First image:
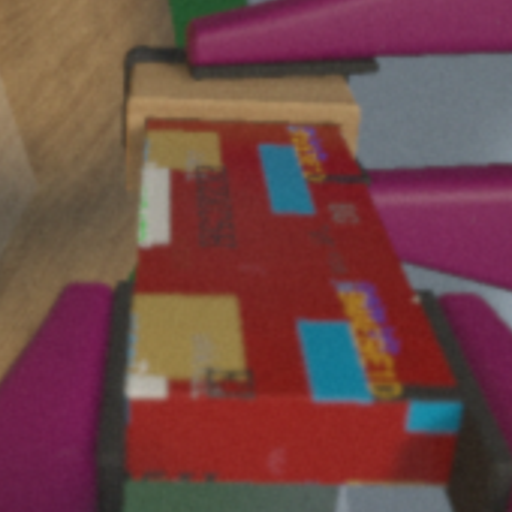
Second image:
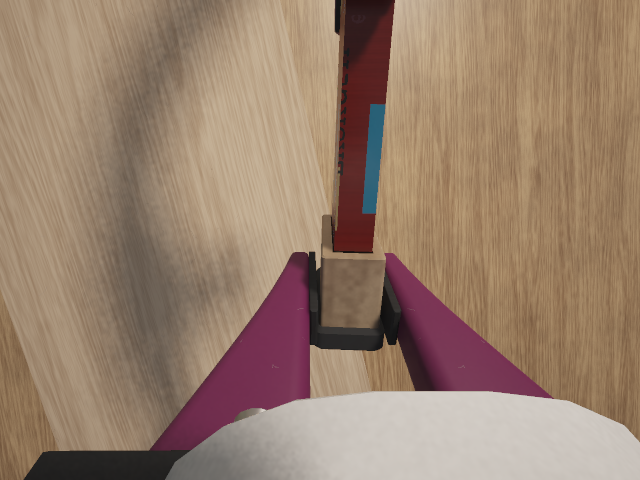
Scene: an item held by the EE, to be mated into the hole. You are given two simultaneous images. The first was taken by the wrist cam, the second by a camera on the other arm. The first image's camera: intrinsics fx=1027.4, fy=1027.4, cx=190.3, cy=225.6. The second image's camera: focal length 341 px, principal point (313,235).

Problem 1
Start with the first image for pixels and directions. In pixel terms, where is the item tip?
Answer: (241,151)
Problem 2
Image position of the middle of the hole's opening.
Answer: (241,150)
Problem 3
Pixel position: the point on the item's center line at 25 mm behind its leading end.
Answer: (253,217)
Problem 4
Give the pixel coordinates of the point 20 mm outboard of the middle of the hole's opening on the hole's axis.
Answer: (250,201)
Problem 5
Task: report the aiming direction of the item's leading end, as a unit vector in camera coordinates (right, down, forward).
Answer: [-0.01, -0.41, 0.91]
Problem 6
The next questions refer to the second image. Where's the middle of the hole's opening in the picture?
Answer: (349,232)
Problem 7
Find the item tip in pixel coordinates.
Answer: (349,231)
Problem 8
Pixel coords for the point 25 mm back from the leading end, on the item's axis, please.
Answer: (354,141)
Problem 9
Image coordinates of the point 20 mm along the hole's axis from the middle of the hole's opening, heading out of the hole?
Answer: (353,161)
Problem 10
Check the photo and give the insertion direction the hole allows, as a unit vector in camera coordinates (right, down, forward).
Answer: [-0.02, 0.94, 0.35]
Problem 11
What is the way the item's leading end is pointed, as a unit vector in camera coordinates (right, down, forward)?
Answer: [-0.02, 0.94, 0.35]
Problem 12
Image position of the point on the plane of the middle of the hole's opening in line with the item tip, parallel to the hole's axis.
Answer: (349,232)
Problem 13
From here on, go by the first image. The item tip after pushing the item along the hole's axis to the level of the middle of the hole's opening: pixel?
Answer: (241,150)
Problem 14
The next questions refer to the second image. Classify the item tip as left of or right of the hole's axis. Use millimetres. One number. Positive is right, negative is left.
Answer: 0.0
